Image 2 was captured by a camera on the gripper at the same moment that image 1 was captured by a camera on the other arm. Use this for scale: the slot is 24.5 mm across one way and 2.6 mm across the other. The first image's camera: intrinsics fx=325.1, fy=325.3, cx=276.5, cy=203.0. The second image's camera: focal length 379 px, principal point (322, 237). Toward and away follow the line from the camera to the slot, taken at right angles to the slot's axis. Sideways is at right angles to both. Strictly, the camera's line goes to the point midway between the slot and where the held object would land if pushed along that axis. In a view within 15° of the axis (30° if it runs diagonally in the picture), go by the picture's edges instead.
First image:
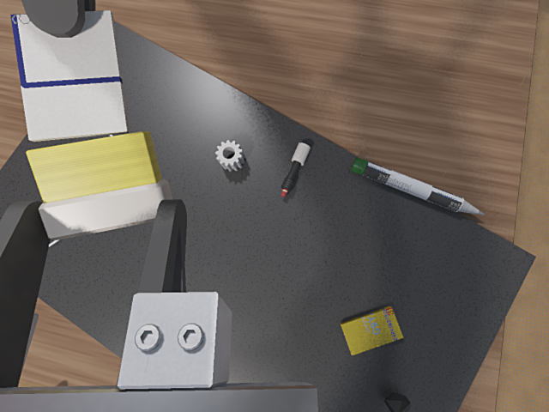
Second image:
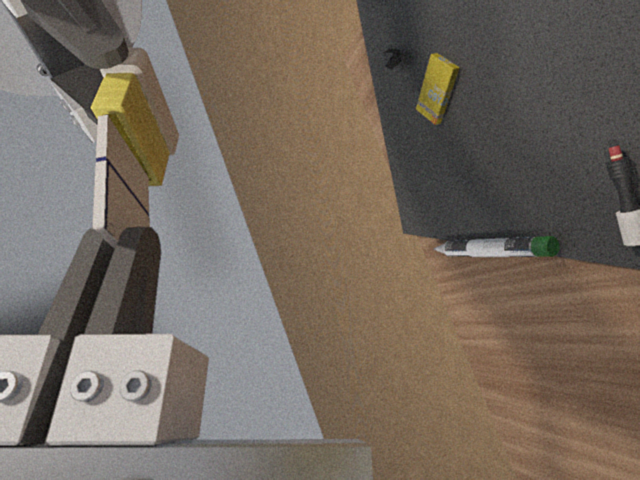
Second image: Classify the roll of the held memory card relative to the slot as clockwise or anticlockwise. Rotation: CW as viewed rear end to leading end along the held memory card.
anticlockwise

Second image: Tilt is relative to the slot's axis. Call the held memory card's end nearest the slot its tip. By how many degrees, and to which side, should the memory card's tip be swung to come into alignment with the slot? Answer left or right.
11.8 degrees, right

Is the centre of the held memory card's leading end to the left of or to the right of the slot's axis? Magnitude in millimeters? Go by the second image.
1.2 mm left

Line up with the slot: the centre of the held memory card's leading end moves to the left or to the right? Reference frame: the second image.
right

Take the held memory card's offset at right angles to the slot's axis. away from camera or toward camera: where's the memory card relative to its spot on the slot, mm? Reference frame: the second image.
toward camera, 1.9 mm

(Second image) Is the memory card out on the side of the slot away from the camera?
No
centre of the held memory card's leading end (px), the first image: (80, 136)
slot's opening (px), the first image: (91, 140)
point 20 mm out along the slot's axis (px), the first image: (67, 60)
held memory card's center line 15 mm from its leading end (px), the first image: (72, 79)
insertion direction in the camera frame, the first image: [0.16, 0.96, 0.24]
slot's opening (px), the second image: (130, 152)
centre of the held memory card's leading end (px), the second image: (125, 149)
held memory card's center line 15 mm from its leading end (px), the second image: (125, 194)
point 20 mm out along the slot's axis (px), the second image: (111, 210)
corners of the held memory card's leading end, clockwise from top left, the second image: (98, 116), (107, 114), (148, 177), (140, 178)
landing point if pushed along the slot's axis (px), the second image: (127, 145)
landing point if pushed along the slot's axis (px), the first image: (82, 141)
